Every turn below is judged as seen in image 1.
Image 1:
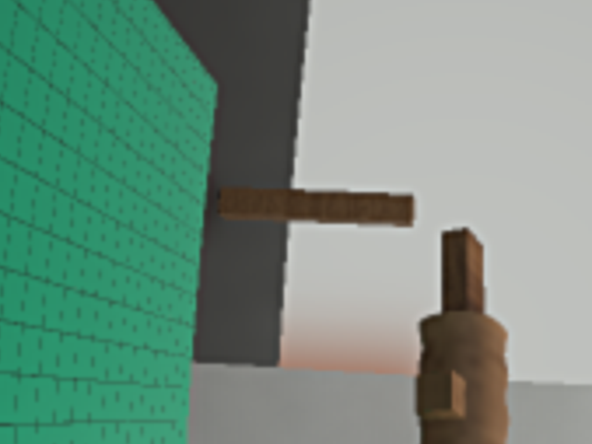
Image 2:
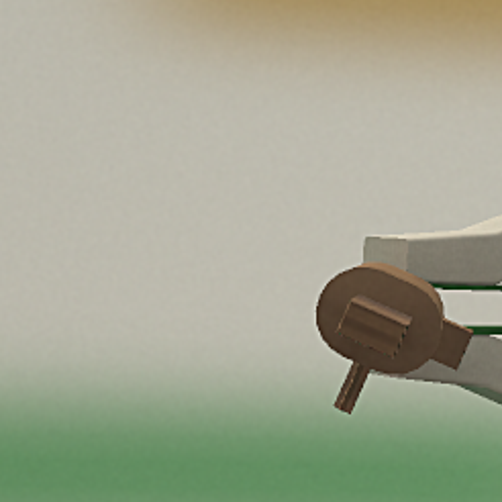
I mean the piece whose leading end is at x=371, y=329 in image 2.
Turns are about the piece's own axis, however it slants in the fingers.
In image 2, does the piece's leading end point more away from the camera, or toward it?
toward
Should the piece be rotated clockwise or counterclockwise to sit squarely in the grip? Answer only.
clockwise
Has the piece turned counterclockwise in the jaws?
yes
